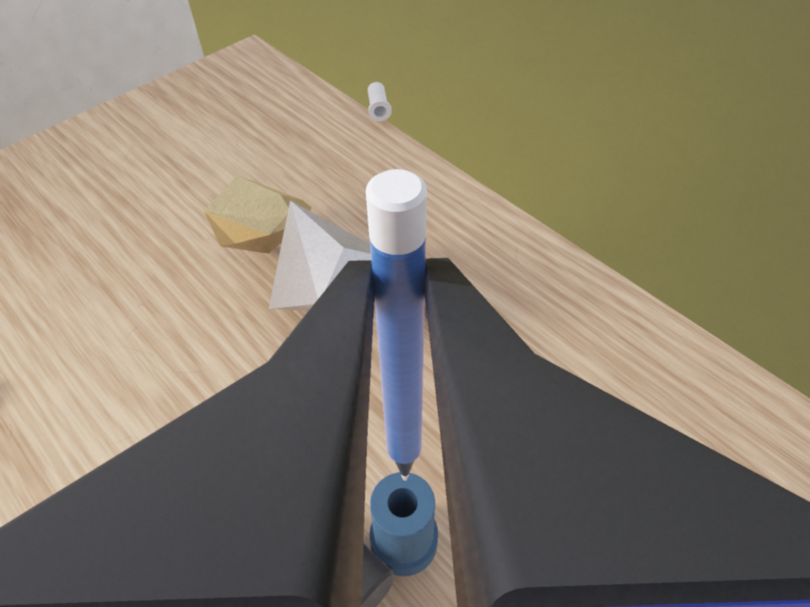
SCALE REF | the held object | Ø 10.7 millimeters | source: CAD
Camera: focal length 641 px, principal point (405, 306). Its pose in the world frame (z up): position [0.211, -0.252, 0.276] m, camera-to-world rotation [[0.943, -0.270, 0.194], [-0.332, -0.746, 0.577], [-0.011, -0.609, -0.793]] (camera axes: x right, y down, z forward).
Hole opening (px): (402, 502)
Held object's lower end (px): (405, 479)
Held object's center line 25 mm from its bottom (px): (404, 446)
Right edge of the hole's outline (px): (417, 502)
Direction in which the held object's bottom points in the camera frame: [0.01, 0.61, 0.79]
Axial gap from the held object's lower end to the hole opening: 24.7 mm
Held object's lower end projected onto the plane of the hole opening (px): (405, 505)
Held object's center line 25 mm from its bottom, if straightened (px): (404, 446)
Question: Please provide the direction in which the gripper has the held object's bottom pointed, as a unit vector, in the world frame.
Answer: [0.00, 0.00, -1.00]
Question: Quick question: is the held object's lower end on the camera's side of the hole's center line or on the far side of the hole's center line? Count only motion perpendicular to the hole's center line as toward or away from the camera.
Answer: Camera's side
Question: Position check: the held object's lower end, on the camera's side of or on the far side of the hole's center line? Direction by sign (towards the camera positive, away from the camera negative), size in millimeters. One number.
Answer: 1.2
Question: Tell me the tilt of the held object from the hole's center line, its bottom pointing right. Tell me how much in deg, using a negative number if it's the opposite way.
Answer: 0
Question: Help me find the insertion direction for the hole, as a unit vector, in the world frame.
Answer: [0.00, 0.00, -1.00]
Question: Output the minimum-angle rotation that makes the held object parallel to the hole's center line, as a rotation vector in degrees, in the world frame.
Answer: [0, 0, 0]
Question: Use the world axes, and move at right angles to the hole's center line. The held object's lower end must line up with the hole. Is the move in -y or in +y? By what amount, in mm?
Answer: 1.5 mm +y
